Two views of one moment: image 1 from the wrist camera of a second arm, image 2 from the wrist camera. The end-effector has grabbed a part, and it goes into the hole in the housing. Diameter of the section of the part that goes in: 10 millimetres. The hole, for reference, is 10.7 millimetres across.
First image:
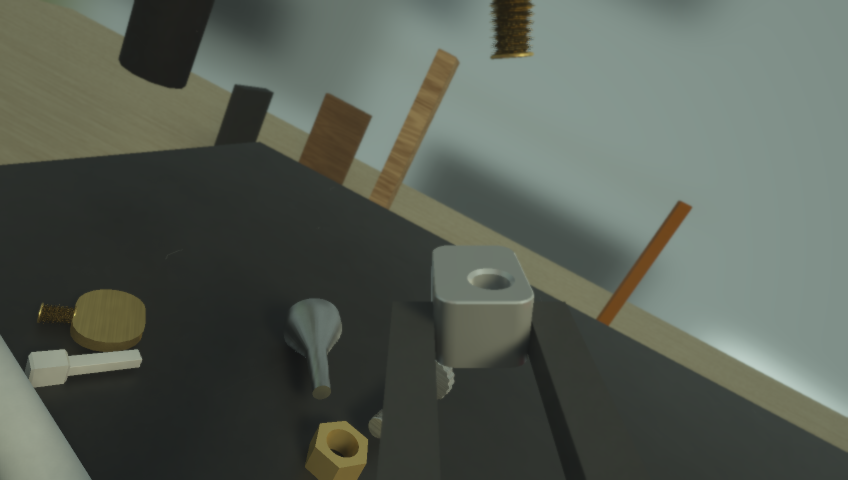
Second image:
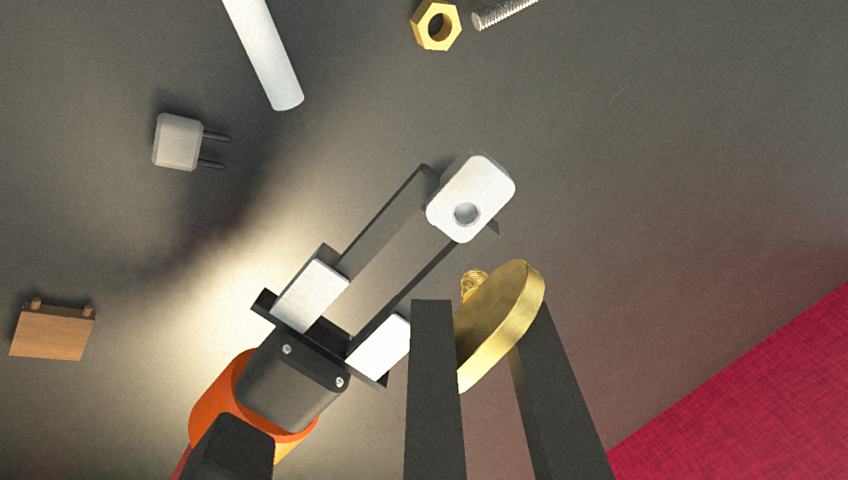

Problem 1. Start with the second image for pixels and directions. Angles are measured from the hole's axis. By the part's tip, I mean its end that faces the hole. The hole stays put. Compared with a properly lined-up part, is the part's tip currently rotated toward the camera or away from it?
The tip is rotated 4° away from the camera.
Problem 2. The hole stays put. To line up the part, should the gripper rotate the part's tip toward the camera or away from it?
Rotate the tip 4° toward the camera.
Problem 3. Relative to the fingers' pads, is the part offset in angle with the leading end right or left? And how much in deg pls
3° right
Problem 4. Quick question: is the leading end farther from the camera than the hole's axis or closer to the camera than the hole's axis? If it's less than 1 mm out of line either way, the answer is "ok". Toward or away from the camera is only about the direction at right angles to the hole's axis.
Farther
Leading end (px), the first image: (511, 57)
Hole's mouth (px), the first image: (491, 278)
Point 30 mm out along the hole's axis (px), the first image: (497, 172)
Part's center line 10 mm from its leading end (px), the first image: (511, 7)
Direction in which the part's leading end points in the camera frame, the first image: [0.08, 0.92, 0.38]
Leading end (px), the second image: (475, 281)
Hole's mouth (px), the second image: (466, 214)
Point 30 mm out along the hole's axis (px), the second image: (473, 241)
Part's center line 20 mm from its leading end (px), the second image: (479, 311)
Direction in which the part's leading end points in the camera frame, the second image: [0.06, -0.36, 0.93]
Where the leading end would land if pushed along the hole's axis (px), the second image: (462, 221)
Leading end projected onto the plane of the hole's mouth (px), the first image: (495, 284)
